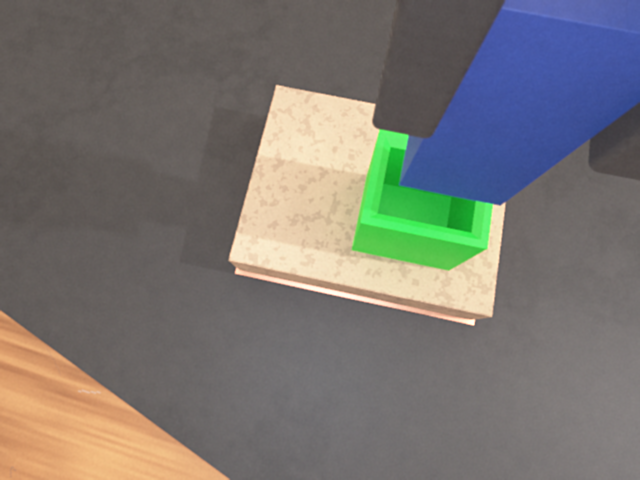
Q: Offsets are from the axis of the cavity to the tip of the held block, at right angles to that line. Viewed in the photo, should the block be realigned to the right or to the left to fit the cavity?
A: Left
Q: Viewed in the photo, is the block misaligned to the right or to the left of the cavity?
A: Right
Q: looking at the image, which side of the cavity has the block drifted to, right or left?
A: right
